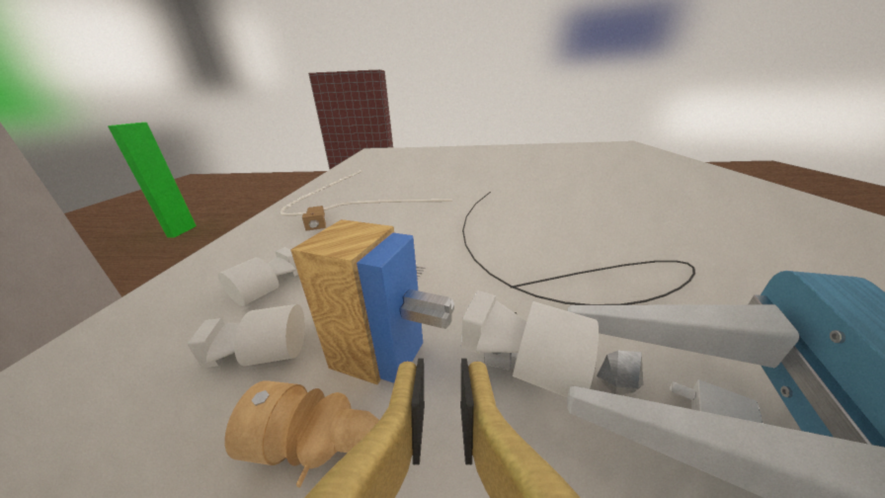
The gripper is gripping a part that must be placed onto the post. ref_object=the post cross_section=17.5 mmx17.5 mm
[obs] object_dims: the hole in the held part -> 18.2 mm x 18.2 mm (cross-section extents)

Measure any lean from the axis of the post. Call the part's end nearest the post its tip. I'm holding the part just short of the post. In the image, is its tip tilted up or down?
Up
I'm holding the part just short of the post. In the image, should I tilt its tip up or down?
Down
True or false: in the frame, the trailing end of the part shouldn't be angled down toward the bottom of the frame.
True
